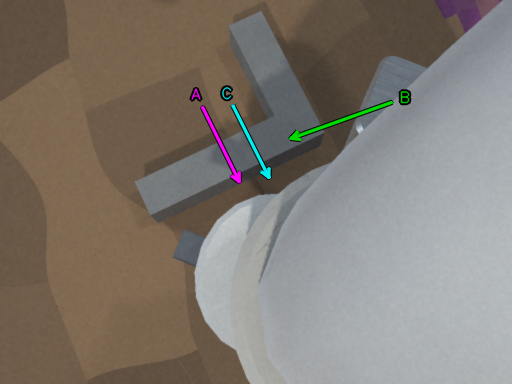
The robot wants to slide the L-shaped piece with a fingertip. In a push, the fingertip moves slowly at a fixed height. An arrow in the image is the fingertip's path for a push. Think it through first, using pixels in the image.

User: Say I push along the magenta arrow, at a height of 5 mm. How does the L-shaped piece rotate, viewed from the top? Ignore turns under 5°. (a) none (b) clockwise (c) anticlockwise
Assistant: Center of mass: [244, 129]
Path: [202, 107] to [239, 181]
Looking along the push, its line passes 15 mm right of the center of mass.
Pushing on the right turns it counterclockwise.
Answer: c
